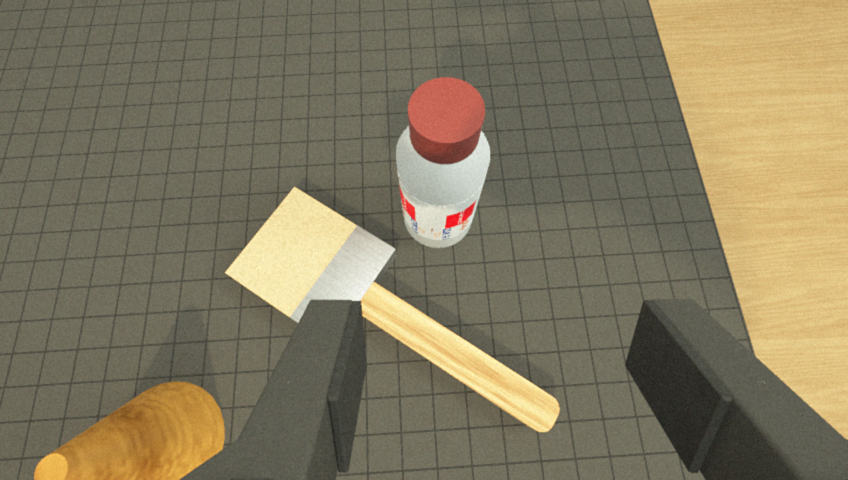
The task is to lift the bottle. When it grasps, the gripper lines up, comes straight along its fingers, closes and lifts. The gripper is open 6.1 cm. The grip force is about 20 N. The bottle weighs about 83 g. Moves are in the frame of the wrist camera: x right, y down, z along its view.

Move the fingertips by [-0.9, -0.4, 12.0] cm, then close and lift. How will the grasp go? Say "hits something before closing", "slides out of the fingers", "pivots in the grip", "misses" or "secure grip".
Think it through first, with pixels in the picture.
Open fingertips: [380, 273] and [498, 273]
Their height above the table: 2.3 cm
Way in: clear.
Between the pads: nothing. They close 2.1 cm short of it.
Answer: misses

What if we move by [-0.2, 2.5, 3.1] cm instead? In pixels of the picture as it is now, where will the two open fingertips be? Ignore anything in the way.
[371, 394] and [573, 394]

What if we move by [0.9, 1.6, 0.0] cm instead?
[404, 405] and [672, 405]

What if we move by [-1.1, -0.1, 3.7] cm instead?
[347, 302] and [539, 302]

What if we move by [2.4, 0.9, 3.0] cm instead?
[457, 341] and [661, 341]

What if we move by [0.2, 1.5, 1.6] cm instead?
[380, 376] and [610, 376]

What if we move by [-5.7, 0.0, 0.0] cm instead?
[114, 333] and [382, 333]

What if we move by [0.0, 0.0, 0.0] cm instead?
[366, 333] and [634, 333]
